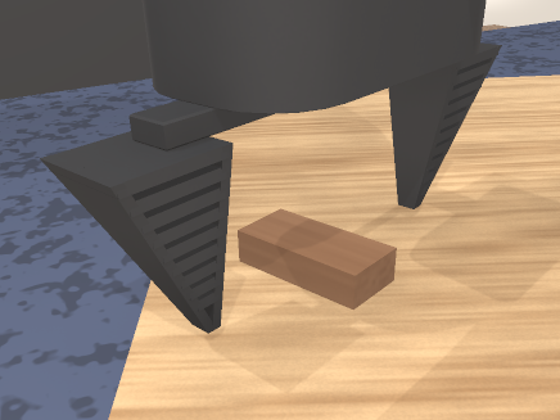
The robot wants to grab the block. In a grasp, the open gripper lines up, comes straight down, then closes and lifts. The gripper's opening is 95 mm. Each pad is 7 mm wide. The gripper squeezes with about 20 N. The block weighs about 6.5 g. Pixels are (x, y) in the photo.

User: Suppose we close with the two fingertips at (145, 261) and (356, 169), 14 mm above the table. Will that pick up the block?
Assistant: No.
